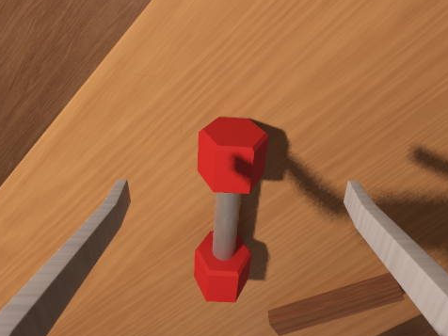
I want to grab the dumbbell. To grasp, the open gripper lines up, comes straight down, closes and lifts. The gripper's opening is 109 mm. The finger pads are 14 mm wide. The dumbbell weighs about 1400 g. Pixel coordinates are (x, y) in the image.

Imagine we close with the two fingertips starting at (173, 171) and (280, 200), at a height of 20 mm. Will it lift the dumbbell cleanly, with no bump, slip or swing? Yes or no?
No
